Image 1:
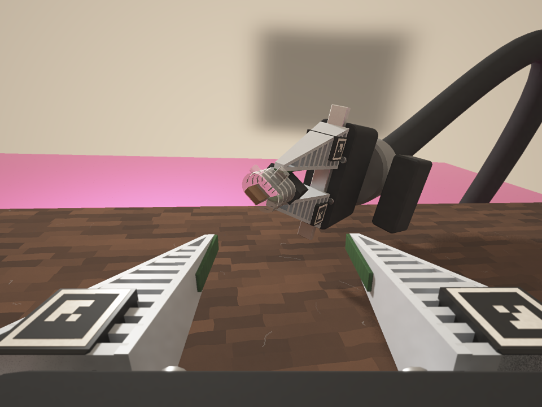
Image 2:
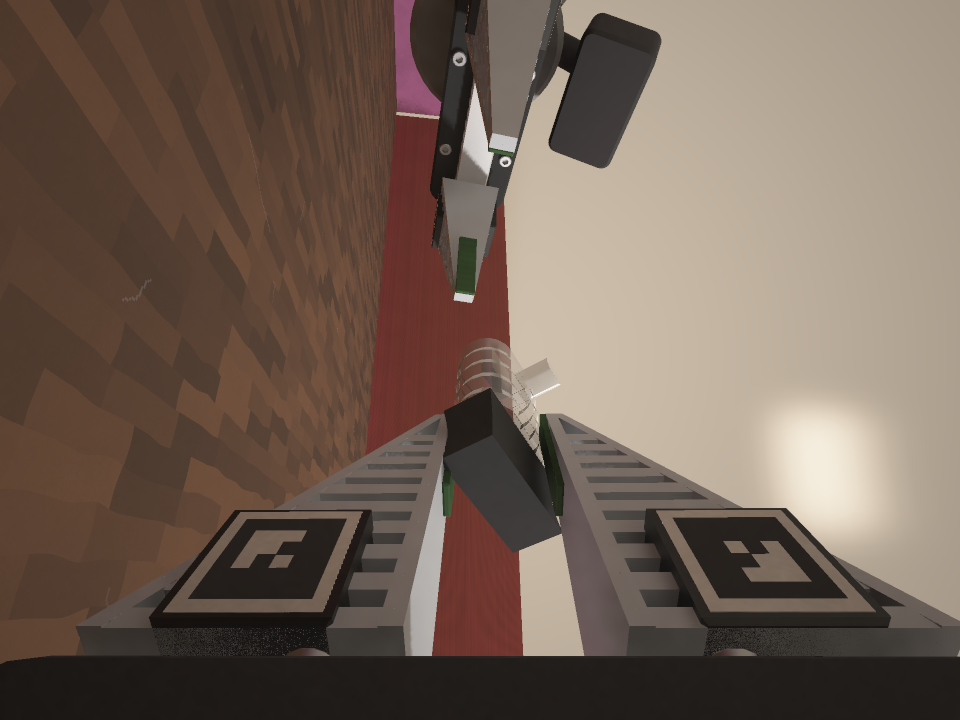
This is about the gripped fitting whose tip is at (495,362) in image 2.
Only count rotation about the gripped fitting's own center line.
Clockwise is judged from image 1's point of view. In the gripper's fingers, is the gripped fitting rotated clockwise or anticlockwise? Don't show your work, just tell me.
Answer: Clockwise

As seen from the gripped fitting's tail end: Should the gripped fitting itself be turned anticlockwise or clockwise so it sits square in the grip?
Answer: Clockwise

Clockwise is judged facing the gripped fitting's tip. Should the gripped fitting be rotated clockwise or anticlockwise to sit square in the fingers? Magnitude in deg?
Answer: Anticlockwise, 30 degrees

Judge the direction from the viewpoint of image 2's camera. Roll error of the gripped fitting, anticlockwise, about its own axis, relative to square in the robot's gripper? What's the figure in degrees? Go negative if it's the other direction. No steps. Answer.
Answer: 30
